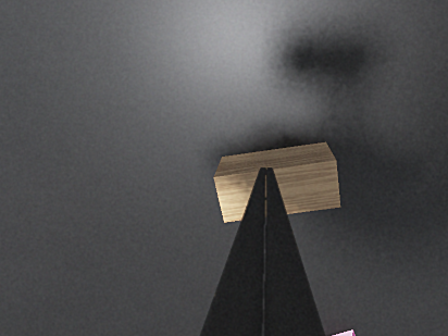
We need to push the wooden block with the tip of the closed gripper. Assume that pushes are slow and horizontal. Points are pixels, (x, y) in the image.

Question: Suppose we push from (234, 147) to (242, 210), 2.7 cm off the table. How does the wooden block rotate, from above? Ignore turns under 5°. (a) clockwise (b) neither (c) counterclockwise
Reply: c

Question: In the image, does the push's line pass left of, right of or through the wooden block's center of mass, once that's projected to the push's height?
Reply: Left of it

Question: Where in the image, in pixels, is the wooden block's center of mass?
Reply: (277, 180)

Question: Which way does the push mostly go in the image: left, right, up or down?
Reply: down
